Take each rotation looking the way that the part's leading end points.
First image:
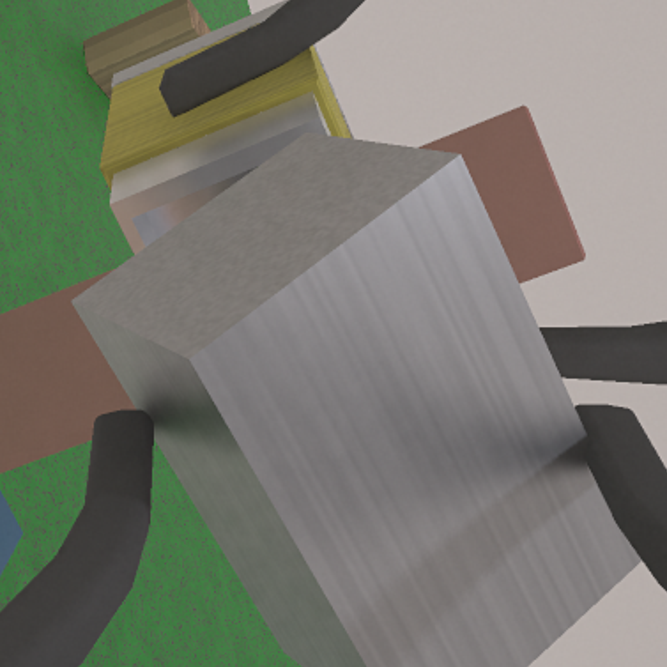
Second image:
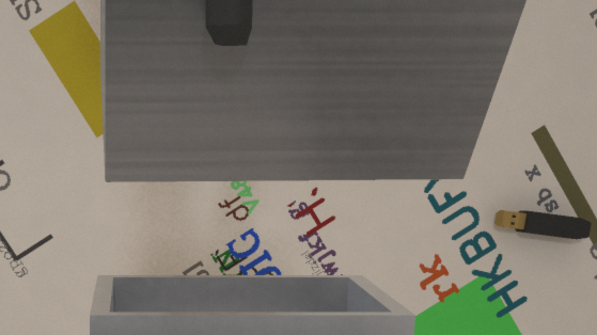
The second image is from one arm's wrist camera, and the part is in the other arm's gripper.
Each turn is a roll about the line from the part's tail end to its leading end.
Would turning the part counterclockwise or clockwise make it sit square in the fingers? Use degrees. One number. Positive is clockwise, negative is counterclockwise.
30
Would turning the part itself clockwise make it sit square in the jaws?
yes
